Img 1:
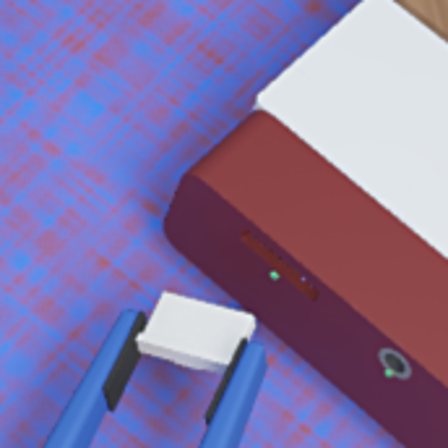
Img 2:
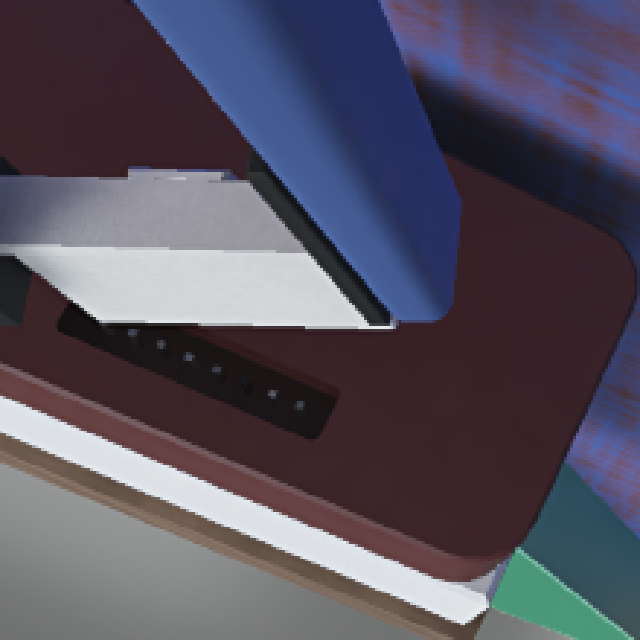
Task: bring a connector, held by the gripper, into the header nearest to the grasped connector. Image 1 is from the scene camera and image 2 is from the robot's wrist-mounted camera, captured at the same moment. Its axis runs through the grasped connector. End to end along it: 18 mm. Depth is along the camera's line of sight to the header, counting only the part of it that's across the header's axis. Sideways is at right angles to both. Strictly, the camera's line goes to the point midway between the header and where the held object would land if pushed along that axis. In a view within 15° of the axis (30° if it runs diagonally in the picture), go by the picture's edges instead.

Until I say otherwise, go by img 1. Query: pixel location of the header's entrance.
(279, 265)
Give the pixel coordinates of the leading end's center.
(209, 308)
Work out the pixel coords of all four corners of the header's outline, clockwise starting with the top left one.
(245, 228), (320, 291), (314, 302), (239, 238)
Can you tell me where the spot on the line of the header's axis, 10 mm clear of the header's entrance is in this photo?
(256, 286)
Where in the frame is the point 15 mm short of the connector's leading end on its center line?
(189, 351)
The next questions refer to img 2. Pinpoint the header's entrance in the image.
(201, 360)
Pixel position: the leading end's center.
(251, 297)
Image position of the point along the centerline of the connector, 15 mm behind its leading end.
(182, 228)
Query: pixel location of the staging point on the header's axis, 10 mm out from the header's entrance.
(191, 339)
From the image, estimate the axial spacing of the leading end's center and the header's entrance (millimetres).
23.3 mm
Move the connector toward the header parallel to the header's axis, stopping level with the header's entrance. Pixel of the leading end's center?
(267, 351)
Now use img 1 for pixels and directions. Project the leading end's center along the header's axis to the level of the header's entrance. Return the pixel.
(262, 259)
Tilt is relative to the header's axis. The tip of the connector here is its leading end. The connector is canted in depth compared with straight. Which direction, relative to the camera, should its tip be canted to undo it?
Toward the camera
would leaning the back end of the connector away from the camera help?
yes
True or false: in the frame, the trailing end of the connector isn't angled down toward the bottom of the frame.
False
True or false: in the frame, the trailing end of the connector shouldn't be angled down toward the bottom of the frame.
True
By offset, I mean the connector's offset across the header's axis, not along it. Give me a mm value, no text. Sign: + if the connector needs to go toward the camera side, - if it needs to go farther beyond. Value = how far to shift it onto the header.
4.5
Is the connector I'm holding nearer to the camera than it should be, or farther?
It's farther than it should be.
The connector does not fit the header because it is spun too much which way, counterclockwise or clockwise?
counterclockwise
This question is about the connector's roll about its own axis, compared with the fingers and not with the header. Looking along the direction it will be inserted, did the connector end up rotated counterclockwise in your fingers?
No
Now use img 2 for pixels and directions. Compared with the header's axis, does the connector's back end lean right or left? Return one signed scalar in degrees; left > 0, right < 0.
17
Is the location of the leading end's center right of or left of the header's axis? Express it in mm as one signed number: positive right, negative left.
6.3
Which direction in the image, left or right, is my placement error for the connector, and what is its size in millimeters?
Right, 6.3 mm
